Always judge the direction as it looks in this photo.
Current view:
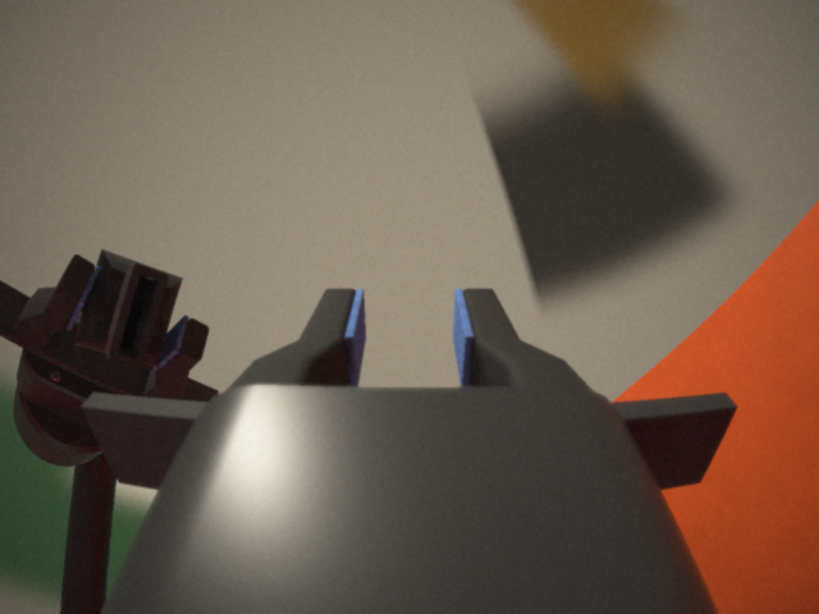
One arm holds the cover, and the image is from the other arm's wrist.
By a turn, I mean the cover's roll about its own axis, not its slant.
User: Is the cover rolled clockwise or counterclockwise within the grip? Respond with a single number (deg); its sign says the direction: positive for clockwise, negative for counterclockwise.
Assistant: -10
